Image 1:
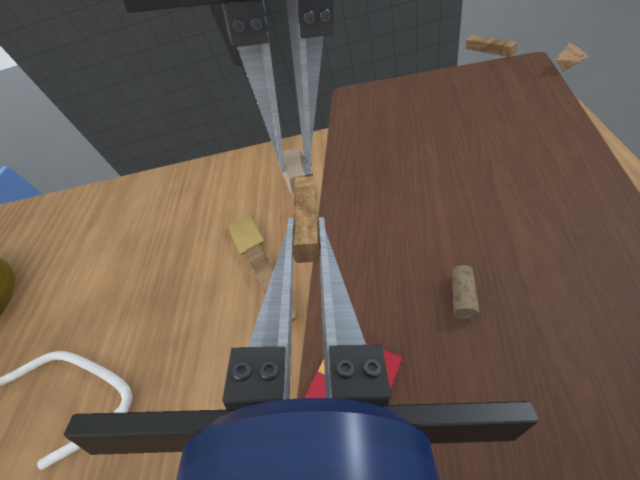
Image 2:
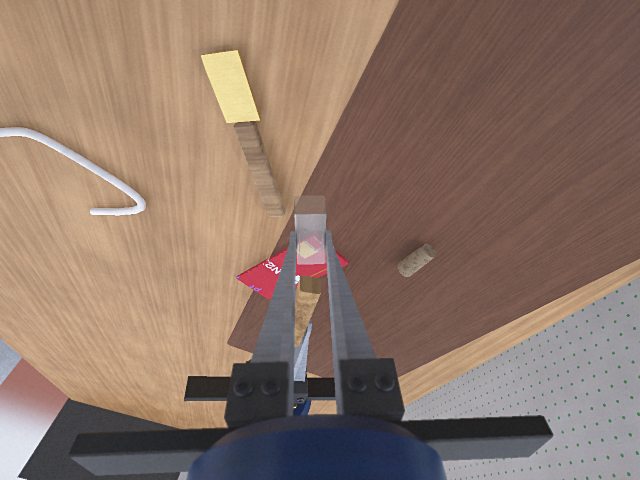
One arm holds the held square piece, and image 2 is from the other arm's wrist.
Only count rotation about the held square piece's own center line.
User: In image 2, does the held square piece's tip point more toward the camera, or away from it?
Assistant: Toward
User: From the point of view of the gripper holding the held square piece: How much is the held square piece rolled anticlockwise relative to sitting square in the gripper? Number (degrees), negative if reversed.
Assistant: 5
